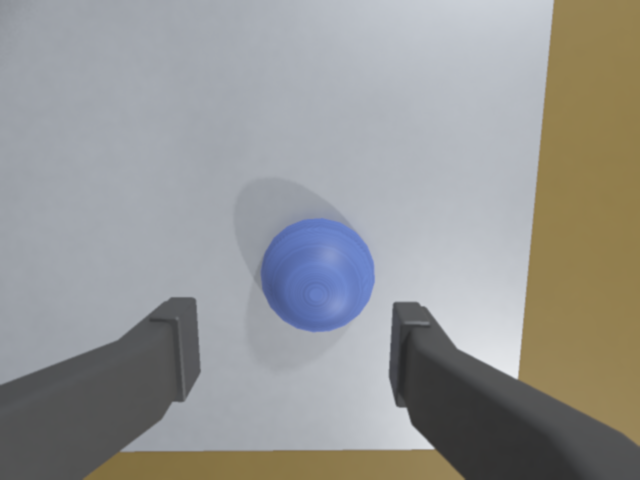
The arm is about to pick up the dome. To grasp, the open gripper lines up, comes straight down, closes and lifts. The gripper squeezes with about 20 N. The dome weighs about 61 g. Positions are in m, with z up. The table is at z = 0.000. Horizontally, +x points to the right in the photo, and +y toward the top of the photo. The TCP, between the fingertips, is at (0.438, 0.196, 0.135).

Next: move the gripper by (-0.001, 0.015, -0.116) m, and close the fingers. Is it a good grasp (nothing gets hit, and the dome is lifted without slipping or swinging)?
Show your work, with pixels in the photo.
Open fingertips: (257, 220) and (361, 221)
Their height above the table: 0.018 m
Way in: clear.
The fingers overlap it by 0.007 m from their tips.
They meet a corner or a slope.
That's too steep for friction to hold.
Answer: No.

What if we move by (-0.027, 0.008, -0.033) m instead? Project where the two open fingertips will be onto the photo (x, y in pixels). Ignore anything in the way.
(154, 278) and (308, 281)

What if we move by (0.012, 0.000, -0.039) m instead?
(258, 292) and (407, 295)
